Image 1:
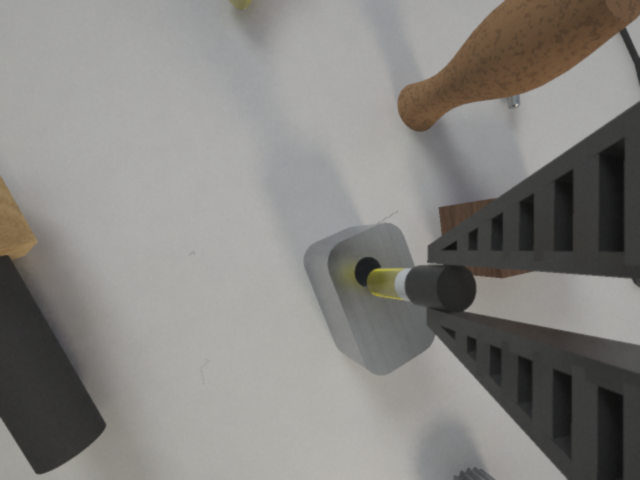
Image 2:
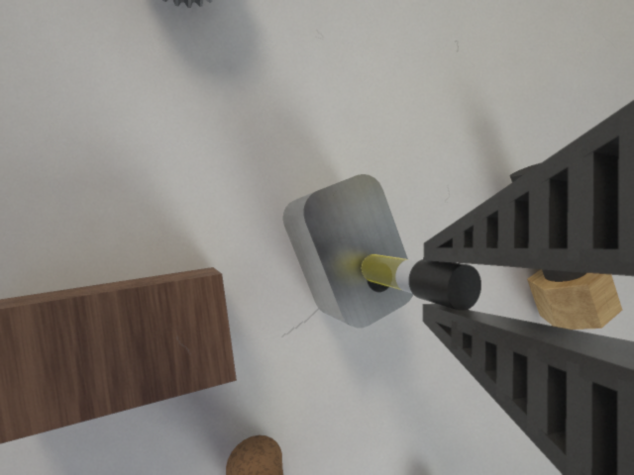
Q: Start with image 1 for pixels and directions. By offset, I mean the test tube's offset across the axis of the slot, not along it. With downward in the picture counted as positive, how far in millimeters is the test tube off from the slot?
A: +3.0 mm
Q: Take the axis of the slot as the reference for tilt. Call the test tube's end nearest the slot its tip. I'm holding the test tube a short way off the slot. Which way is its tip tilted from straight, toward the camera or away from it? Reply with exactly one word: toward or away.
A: away
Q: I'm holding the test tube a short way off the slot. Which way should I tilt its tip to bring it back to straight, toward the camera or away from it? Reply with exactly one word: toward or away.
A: toward
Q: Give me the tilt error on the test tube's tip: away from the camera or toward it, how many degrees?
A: Away from the camera, 4°
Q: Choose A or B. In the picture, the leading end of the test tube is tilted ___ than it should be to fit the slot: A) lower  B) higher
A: A
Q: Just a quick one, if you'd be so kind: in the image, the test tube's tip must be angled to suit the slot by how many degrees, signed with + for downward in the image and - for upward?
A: -3°
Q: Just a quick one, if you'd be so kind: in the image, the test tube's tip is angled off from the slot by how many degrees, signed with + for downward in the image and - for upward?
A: +3°
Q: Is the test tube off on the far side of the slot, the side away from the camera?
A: Yes
